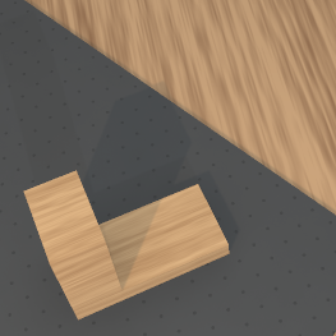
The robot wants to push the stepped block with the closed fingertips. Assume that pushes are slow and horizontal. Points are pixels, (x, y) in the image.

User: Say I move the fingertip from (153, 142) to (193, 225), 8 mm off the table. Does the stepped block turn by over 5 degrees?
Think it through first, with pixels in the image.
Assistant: In the image, it goes mostly down.
The center of mass is at (102, 245). Projected to the push's height, it's at (107, 261).
The push's line passes right of the center of mass.
Pushing down, right of the center of mass, turns it clockwise.
Answer: Yes.
